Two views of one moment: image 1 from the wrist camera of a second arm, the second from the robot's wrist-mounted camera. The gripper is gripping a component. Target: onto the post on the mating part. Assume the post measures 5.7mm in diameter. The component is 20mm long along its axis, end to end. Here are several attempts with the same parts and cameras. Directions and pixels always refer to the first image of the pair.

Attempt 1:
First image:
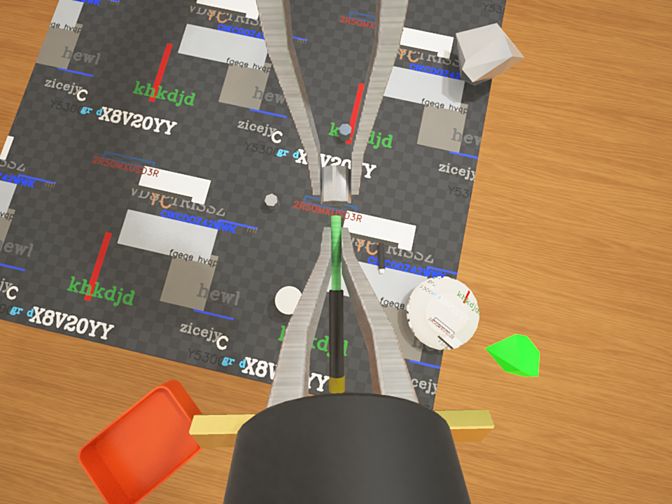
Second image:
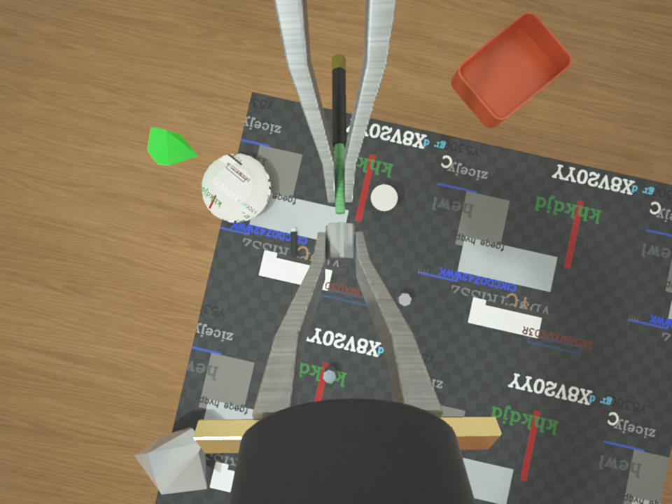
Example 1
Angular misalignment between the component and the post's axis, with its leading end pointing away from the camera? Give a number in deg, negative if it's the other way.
0
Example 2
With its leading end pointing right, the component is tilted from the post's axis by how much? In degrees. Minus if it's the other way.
0
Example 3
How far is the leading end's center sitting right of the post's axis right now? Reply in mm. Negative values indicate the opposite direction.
0.0
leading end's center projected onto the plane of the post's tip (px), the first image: (335, 216)
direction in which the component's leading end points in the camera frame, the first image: [0.01, 1.00, -0.02]

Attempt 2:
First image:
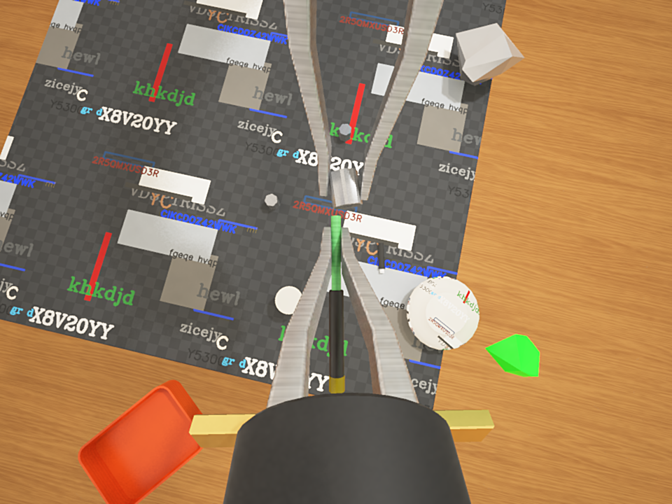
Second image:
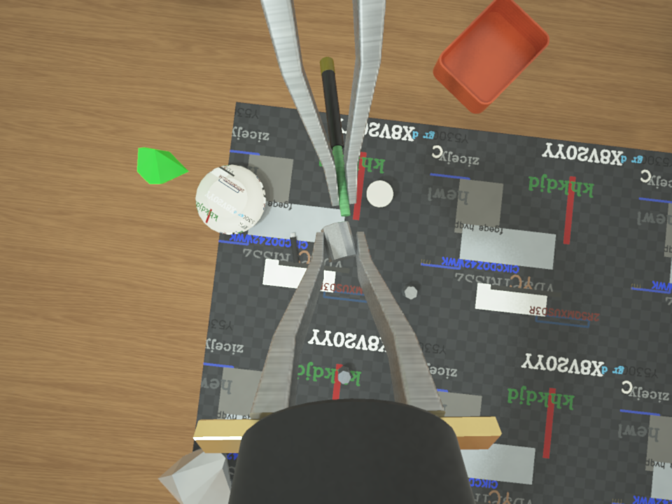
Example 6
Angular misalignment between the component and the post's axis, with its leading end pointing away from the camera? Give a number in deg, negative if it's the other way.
0
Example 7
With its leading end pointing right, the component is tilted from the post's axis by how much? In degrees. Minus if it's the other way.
8
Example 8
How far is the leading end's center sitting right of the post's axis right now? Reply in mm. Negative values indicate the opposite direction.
7.0
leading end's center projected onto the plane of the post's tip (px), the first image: (347, 216)
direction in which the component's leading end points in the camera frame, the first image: [0.15, 0.99, -0.01]
